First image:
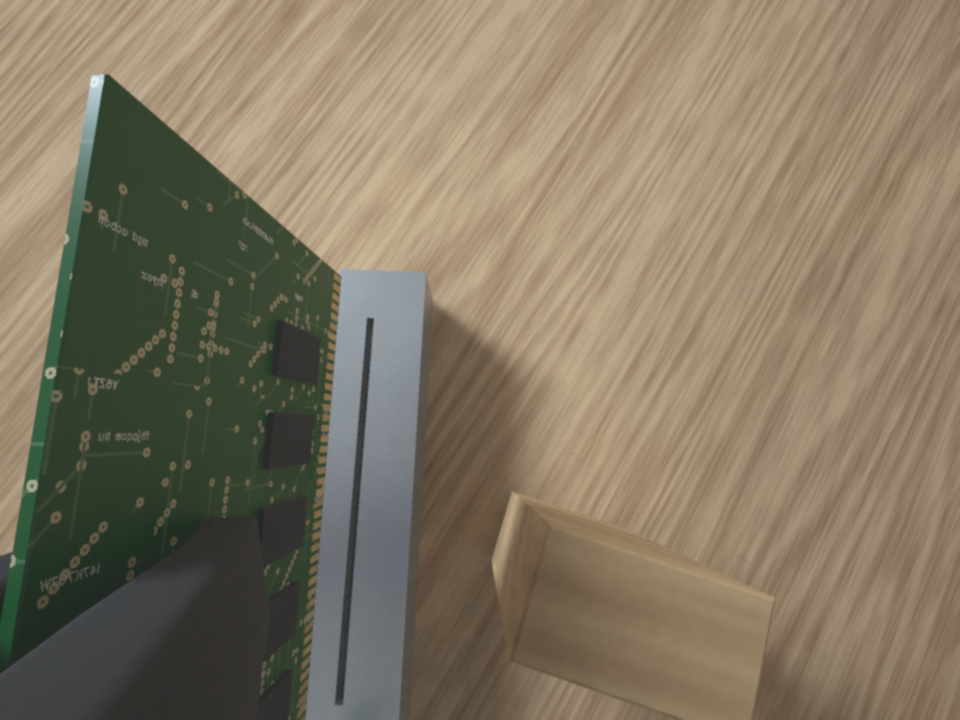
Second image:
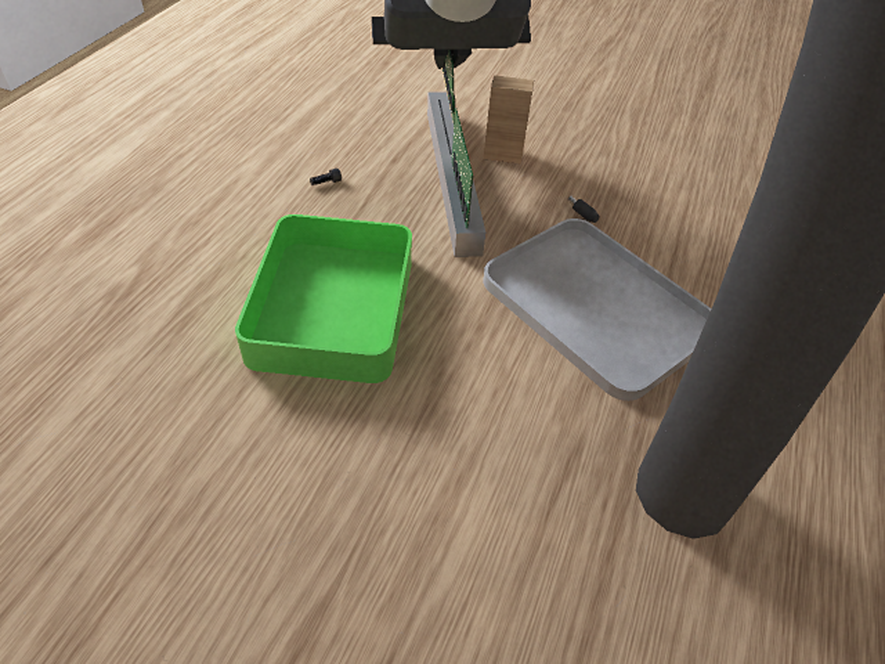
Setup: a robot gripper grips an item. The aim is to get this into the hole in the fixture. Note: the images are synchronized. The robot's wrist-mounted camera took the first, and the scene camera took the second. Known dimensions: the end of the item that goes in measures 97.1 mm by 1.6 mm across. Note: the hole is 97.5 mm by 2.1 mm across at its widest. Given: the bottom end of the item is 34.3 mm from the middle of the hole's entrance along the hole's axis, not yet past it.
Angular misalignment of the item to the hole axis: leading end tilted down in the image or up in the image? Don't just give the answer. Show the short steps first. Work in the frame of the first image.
Leading end at (318, 519)
50 mm back along its center line: (97, 613)
If it were straight, that would be at (151, 585)
The difference has a component of 28.2 px down in the image
At about 11.69 px/mm, that's 28.2 / 11.69 = 2.4 mm
Its tail end leans asin(2.4 / 50) = 3° that way, so its leading end points up in the image
Answer: up

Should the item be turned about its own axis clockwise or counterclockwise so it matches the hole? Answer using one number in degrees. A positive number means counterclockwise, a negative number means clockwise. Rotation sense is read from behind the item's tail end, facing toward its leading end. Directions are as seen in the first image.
0

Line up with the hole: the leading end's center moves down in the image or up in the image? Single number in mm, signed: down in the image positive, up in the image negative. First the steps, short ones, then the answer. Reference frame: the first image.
Leading end at (318, 519), hole at (355, 497)
Gap along the axis ≈ 34.3 mm
Pushed straight in, it lands at (359, 503)
Its miss has a component of 6.2 px down in the image
Scale that way ≈ 3.97 px/mm
Offset = 6.2 / 3.97 = 1.6 mm
Answer: -1.6

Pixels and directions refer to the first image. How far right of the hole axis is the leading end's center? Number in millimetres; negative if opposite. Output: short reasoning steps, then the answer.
Leading end at (318, 519), hole at (355, 497)
Gap along the axis ≈ 34.3 mm
Pushed straight in, it lands at (359, 503)
Its miss has a component of 3.4 px right
Scale that way ≈ 3.84 px/mm
Offset = 3.4 / 3.84 = 0.9 mm
Answer: +0.9
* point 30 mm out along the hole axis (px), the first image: (320, 508)
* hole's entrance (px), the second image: (444, 125)
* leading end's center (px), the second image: (448, 94)
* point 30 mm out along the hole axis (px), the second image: (446, 97)
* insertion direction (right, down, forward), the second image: [-0.04, 0.66, 0.75]
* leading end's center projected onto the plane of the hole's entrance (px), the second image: (446, 126)
